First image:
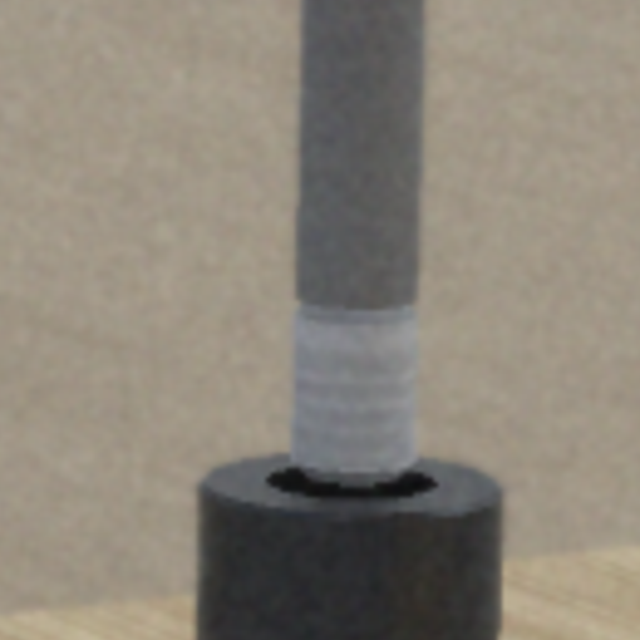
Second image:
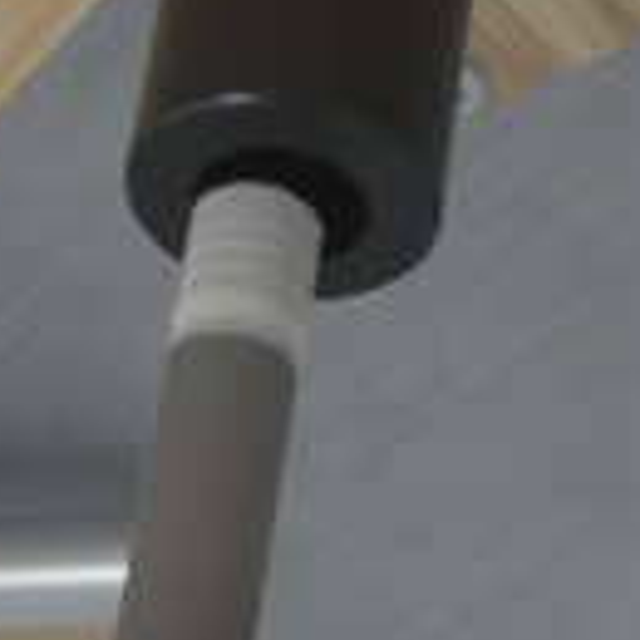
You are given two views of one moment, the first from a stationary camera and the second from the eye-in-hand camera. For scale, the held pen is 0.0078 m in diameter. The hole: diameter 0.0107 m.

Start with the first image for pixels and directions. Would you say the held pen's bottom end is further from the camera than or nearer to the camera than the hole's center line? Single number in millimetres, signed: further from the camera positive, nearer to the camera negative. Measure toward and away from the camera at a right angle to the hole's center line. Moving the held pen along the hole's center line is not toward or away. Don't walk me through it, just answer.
1.4
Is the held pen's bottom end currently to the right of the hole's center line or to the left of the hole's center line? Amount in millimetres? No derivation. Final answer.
0.1 mm right
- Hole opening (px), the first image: (351,481)
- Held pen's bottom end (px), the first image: (352,474)
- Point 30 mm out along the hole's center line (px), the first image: (362,6)
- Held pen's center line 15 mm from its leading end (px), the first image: (358,238)
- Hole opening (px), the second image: (281,207)
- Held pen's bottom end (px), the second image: (259,213)
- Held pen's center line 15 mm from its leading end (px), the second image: (222,425)
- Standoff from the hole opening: 0.2 mm
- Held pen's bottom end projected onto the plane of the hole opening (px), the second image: (259,211)
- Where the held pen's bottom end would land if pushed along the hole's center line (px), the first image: (352,477)
